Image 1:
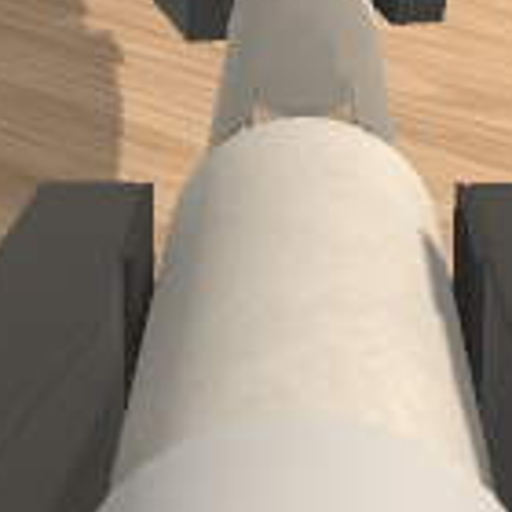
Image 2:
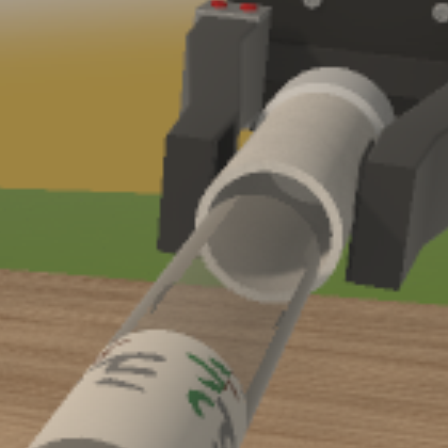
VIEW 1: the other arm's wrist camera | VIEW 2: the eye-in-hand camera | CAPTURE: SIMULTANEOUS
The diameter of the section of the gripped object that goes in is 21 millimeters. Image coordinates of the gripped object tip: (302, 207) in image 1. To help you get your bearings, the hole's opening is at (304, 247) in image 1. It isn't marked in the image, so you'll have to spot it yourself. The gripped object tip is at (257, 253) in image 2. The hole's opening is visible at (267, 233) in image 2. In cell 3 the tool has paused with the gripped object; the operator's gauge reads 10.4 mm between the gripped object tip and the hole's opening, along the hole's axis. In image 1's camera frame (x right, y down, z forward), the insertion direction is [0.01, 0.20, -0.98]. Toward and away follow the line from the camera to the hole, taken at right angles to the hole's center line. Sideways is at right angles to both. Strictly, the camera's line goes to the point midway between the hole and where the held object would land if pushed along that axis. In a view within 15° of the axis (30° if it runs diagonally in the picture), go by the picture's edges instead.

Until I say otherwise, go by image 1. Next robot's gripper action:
It's lined up and straight, so guide it straight in.
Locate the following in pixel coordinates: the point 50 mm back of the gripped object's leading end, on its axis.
(302, 67)
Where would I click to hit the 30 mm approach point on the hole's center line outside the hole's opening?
(304, 141)
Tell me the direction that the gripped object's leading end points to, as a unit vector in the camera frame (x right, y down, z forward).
[0.02, 0.20, -0.98]
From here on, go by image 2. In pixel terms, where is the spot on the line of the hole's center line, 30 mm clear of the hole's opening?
(230, 293)
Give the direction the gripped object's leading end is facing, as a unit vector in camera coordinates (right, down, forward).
[0.32, -0.28, 0.90]
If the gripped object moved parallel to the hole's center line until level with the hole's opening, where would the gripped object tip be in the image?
(269, 233)
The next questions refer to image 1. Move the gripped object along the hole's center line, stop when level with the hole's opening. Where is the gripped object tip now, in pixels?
(301, 249)
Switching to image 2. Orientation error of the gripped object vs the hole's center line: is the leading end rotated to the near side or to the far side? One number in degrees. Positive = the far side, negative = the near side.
-0.1
